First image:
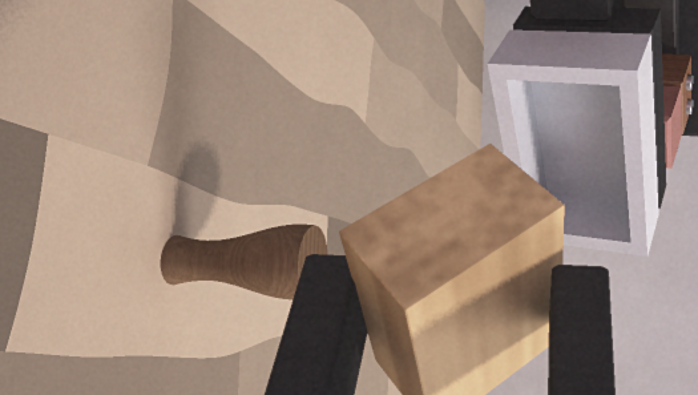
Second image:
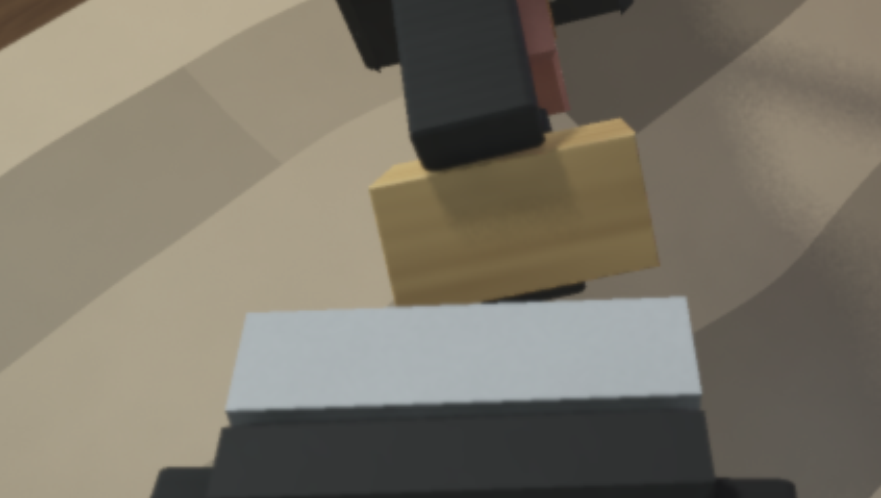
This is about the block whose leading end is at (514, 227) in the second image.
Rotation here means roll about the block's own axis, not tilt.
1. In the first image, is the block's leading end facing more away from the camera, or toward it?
away
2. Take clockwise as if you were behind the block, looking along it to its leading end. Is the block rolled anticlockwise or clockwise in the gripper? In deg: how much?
anticlockwise, 3 deg
